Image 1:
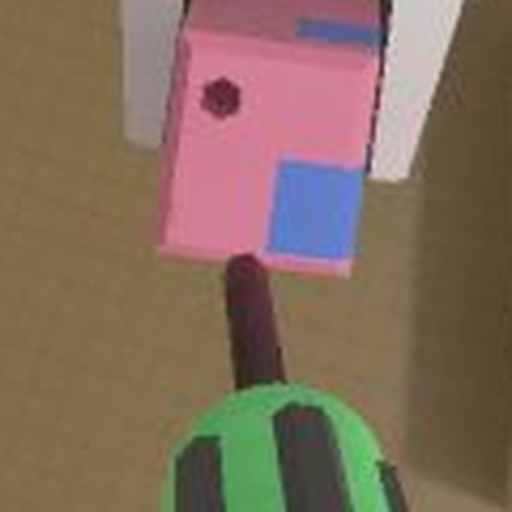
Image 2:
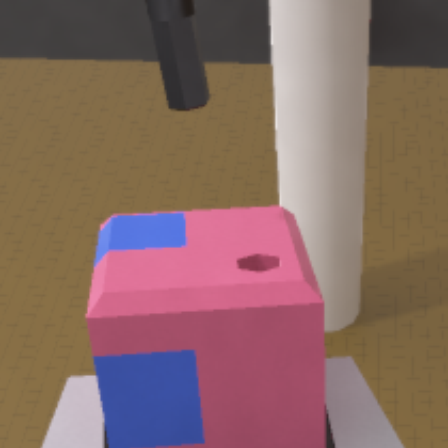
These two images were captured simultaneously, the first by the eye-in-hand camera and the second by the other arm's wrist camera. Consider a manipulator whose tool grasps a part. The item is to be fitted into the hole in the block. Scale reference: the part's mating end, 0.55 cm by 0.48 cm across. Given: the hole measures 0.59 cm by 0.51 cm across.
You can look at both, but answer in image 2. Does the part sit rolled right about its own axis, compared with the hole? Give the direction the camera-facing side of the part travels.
no

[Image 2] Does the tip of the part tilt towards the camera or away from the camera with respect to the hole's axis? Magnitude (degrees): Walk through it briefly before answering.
If it were straight, the part would be seen about 77° from end-on
It's seen about 77° from end-on
Its rear end leans 77 - 77 = 0°
Final answer: 0 degrees

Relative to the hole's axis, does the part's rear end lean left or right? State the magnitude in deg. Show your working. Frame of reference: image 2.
Tip at [190, 105]
10 mm back along its center line: [172, 15]
If it were straight, that would be at [181, 14]
The difference has a component of 9.4 px left
At about 8.6 px/mm, that's 9.4 / 8.6 = 1.1 mm
Its rear end leans asin(1.1 / 10) = 6° that way, so its tip points right
Final answer: left, 6 degrees

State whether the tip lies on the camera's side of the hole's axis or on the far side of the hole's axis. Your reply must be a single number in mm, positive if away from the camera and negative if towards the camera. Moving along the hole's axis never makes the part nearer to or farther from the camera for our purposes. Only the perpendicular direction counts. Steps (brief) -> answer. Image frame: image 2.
Image 2: tip at [190, 105], hole at [258, 262]
Image 1: tip at [244, 272], hole at [221, 98]
Let g be the gap along the axis, d the offset away from image 2's camera, and s the offset to the right in image 2
s ≈ -6.9 mm
In image 2 it looks 19.1 mm out along the axis: 0.93 g + 0.36 d + 0.01 s = 19.1
In image 1 it looks 19.5 mm out along the axis: 0.26 g + 0.96 d + 0.11 s = 19.5
Solving: g = 13.9 mm, d = 17.3 mm
Final answer: 17.3
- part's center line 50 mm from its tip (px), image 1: [268, 442]
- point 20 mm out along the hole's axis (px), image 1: [209, 140]
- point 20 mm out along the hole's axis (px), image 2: [249, 79]
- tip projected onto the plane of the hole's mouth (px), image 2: [200, 215]
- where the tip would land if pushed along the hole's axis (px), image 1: [251, 237]
